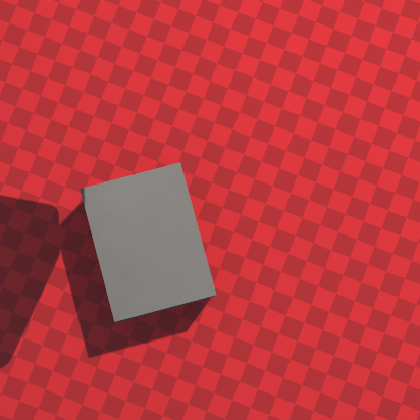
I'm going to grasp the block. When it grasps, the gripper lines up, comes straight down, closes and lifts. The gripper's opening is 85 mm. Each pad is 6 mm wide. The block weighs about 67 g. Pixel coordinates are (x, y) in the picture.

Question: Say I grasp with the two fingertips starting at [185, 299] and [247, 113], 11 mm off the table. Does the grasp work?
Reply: No
